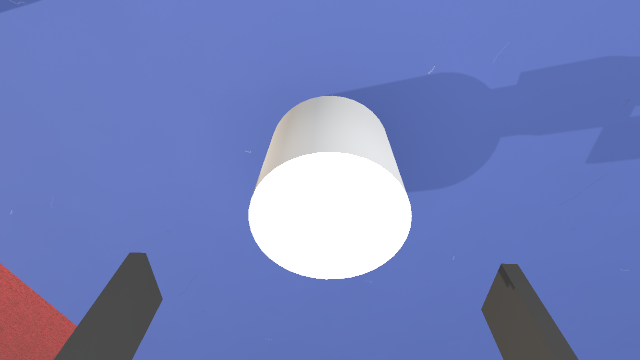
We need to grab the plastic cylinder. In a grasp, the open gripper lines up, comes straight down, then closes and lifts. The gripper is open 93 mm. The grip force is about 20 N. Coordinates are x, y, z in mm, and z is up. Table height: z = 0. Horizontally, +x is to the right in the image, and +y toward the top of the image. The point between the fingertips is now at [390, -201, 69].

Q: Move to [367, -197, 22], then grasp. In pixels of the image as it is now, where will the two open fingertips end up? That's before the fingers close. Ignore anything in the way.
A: [147, 175] and [384, 182]

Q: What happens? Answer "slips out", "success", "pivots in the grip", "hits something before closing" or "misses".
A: hits something before closing

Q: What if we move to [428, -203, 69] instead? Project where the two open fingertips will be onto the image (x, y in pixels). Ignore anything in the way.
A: [290, 285] and [625, 295]

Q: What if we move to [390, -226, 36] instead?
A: [207, 255] and [439, 262]

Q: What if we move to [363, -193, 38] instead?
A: [110, 191] and [379, 198]

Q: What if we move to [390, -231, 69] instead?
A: [179, 339] and [464, 349]

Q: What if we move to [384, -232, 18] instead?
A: [210, 237] and [412, 243]

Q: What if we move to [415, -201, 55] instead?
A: [254, 244] and [554, 253]

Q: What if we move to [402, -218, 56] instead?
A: [220, 282] and [496, 290]
